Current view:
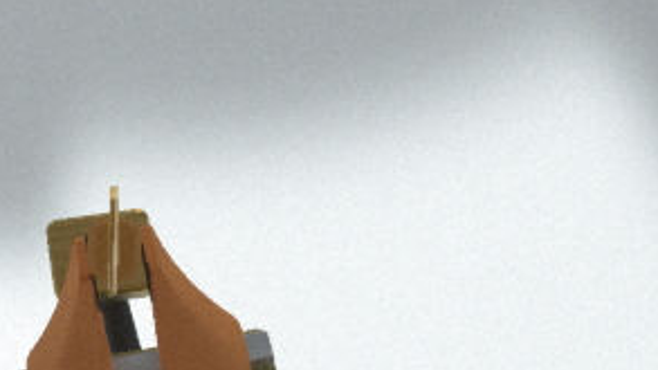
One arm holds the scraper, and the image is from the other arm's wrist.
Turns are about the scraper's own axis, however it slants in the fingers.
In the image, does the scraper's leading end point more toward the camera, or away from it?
toward
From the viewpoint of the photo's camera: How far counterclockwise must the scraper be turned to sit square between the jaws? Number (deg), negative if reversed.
12
